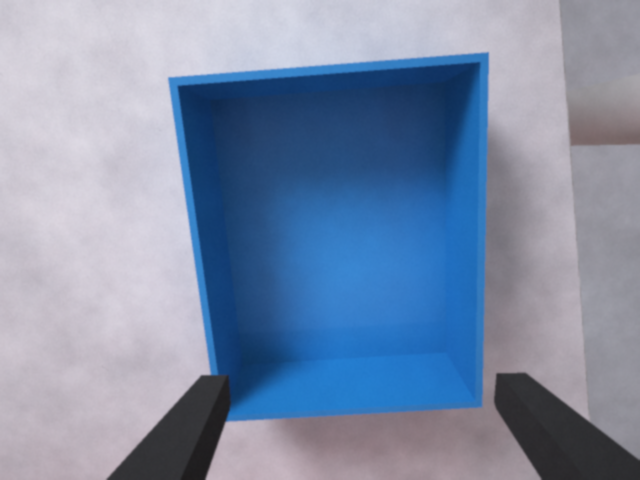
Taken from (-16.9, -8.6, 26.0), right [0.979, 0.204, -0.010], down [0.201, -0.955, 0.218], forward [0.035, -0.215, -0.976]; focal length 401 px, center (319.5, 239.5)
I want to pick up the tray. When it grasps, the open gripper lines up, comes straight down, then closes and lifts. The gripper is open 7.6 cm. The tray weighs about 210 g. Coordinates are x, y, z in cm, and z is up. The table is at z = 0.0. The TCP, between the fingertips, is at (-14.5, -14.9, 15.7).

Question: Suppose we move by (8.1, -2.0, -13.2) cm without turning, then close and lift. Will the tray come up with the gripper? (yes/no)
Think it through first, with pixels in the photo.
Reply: Open fingertips: (400, 318) and (522, 317)
Their height above the table: 2.5 cm
Way in: clear.
The fingers overlap it by 3.4 cm from their tips.
Width at the pads: 0.4 cm
Once gripped, the pads press on it head-on.
Weight: about 210 g
Center of mass: (336, 240), 9.1 cm horizontally from the middle of where it's gripped
The pads can hold that.
Answer: yes

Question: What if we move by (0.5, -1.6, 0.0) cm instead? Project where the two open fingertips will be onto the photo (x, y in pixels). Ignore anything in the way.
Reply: (238, 439) and (495, 438)

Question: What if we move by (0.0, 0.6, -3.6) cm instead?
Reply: (254, 319) and (459, 317)

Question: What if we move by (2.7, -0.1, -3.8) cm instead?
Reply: (321, 347) and (520, 345)

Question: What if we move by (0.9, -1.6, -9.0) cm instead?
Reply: (283, 318) and (430, 316)

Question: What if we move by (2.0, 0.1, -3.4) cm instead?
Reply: (304, 342) and (509, 340)

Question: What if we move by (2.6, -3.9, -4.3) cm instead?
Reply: (299, 423) and (483, 421)
